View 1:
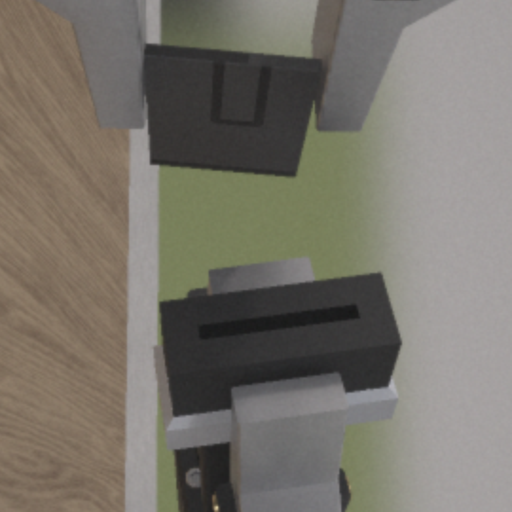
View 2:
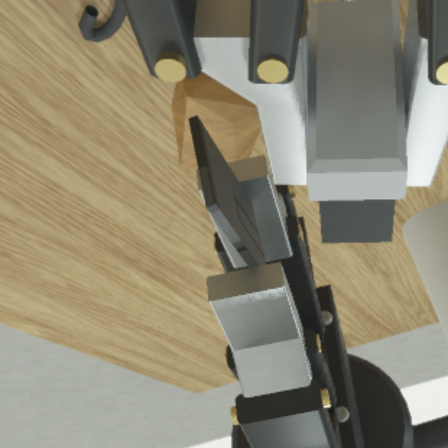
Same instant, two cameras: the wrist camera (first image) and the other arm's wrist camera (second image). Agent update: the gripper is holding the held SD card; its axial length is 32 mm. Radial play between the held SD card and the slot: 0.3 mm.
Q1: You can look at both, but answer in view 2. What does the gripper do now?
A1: Tilt the held SD card's tail end 14 degrees to the left, pivoting on its leading end. Twist it 14 degrees anticlockwise, as seen from its tail end. Shift the held SD card 29.9 mm to the right and 7.7 mm toward the viewer. Then guide it straight in.
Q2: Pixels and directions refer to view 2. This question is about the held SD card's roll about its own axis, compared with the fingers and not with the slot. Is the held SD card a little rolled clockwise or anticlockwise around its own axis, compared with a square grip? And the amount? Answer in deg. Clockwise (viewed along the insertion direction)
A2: clockwise, 5 degrees
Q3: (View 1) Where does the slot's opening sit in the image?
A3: (278, 321)
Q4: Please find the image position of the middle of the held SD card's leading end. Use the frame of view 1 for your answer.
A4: (223, 165)
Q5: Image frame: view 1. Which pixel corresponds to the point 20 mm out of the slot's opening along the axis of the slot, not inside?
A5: (287, 242)
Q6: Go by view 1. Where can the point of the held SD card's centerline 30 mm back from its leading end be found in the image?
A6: (232, 65)
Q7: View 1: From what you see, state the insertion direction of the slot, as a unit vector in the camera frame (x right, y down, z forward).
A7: [0.01, 0.50, 0.87]
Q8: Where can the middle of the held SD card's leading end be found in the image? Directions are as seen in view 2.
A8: (201, 159)
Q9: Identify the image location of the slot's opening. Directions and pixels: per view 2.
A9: (355, 167)
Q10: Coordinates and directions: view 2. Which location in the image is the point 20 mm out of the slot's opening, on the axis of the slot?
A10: (355, 225)
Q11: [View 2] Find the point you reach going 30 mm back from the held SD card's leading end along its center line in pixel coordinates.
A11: (254, 238)
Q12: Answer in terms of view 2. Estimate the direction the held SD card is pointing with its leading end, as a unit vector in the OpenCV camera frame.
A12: [-0.29, -0.40, -0.87]
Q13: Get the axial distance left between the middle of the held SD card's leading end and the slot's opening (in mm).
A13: 0.9 mm
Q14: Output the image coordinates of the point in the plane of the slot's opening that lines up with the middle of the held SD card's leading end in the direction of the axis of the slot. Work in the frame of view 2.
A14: (200, 156)
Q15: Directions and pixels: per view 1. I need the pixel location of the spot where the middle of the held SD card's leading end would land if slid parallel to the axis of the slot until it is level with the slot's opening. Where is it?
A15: (223, 169)
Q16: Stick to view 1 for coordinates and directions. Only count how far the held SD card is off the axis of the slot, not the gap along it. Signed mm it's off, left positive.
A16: 10.0 mm
